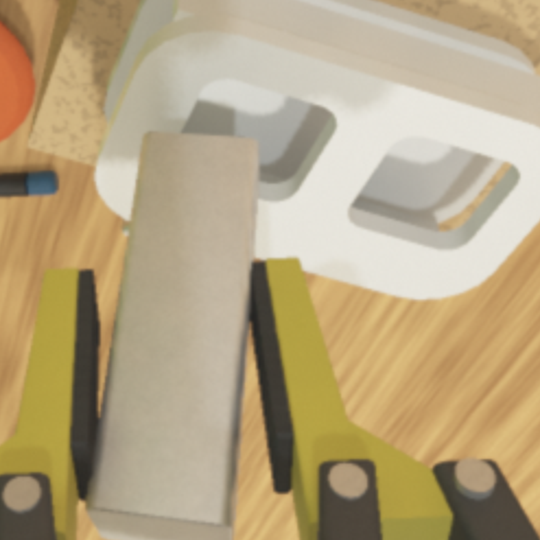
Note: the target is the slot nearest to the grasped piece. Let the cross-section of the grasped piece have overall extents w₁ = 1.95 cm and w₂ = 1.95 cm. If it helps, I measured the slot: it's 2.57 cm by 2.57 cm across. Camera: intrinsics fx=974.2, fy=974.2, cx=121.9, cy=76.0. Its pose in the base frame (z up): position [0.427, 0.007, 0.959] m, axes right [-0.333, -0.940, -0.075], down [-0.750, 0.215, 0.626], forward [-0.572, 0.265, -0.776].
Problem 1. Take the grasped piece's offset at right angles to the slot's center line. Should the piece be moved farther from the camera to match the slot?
Yes
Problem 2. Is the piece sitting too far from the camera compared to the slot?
No
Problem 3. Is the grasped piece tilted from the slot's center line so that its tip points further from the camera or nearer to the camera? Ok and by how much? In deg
nearer, 15.1°
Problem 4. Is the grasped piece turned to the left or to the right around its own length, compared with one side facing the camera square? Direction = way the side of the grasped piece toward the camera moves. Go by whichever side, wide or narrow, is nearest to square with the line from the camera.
left
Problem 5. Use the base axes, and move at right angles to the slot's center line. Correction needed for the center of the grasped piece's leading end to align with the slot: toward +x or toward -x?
-x
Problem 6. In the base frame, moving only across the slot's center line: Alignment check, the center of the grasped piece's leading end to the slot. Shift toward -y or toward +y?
-y
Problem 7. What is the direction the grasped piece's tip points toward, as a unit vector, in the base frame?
[0.23, -0.16, -0.96]
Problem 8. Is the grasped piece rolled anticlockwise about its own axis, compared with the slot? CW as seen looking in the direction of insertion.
yes
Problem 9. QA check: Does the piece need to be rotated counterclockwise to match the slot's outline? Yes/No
No
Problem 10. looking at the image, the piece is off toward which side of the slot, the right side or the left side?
the left side
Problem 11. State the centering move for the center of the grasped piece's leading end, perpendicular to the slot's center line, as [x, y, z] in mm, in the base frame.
[-6.2, -7.3, 0.0]
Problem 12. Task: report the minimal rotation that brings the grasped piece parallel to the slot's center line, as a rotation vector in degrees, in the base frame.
[9, 13, 0]
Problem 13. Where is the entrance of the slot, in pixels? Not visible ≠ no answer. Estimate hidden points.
(251, 143)
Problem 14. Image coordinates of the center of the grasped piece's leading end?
(202, 164)
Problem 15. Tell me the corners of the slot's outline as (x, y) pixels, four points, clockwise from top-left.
(210, 72), (346, 113), (287, 207), (161, 171)
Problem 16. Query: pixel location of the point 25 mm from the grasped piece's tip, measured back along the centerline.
(187, 298)
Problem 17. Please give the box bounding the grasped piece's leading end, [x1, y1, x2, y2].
[141, 129, 259, 195]
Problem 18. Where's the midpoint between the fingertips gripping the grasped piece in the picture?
(172, 292)
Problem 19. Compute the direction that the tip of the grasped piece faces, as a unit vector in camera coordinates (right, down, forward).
[0.14, -0.81, 0.58]
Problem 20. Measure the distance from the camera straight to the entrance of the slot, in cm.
18.0 cm
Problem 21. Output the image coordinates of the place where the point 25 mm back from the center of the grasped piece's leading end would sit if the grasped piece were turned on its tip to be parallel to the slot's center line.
(200, 277)
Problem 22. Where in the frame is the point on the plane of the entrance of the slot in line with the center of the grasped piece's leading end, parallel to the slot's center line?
(203, 127)
